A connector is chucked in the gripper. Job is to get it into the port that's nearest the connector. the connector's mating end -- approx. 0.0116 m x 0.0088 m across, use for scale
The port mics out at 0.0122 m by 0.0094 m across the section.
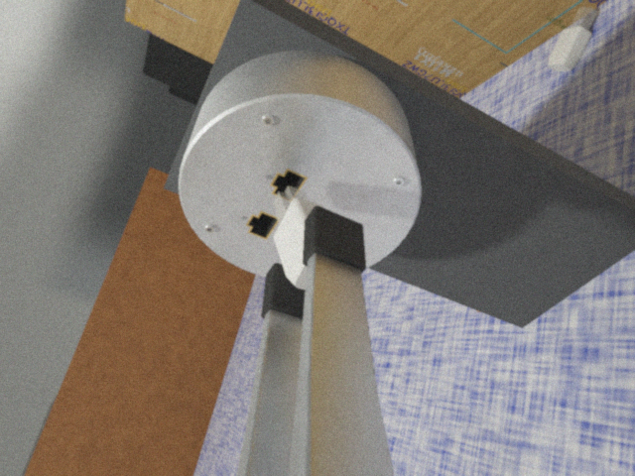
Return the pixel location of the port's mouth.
(289, 185)

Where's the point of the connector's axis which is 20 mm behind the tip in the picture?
(301, 231)

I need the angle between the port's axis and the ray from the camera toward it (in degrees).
38.5°

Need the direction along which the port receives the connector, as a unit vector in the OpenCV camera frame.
[0.02, -0.70, 0.71]

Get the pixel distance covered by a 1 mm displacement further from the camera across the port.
2.1

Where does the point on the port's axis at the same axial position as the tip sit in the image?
(288, 200)

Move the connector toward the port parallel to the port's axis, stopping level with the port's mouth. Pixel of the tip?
(290, 187)

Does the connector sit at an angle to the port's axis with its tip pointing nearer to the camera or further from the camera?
Further

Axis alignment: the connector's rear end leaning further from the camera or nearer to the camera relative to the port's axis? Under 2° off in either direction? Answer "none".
Nearer

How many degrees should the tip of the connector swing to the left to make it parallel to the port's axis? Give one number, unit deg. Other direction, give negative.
-14.3

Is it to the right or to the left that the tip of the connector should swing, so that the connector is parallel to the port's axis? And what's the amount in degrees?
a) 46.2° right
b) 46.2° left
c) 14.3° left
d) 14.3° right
d
